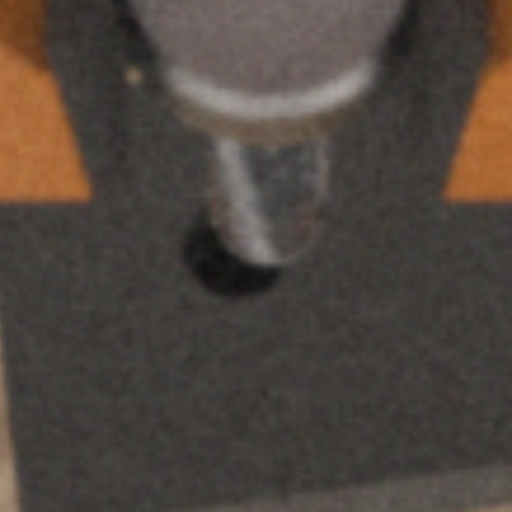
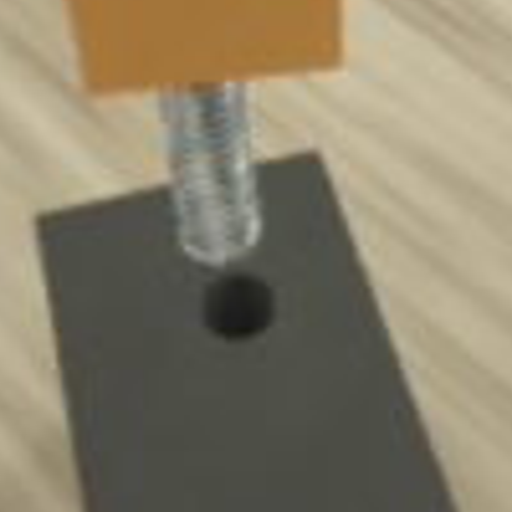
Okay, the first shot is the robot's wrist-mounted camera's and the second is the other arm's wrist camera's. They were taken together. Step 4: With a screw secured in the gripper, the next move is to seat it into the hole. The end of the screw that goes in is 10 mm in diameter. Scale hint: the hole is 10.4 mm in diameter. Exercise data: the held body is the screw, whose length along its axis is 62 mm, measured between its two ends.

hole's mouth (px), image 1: (236, 246)
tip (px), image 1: (268, 211)
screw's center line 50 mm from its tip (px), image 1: (268, 26)
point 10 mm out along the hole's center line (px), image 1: (243, 221)
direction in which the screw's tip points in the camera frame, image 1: [0.00, 0.29, 0.96]
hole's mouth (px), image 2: (238, 306)
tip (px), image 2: (221, 235)
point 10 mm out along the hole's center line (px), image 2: (233, 261)
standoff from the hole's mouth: 17.7 mm
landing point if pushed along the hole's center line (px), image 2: (231, 317)
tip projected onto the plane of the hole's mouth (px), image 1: (252, 256)
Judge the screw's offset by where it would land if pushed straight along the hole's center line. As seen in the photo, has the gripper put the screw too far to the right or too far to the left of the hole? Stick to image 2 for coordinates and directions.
It has put it too far to the left.
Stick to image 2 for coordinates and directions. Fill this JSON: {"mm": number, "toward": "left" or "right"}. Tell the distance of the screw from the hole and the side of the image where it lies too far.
{"mm": 1.1, "toward": "left"}
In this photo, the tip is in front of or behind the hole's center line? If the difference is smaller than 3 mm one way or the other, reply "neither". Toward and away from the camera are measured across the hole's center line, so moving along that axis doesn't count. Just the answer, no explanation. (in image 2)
neither
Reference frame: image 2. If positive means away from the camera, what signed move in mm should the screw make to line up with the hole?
+1.6 mm
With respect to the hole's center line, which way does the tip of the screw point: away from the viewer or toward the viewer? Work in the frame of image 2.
toward
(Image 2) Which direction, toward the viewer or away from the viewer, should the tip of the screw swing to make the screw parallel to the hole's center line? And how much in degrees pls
away, 5 deg
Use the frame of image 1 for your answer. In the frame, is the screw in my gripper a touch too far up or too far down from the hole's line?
down
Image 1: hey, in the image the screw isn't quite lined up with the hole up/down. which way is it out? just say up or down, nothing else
down
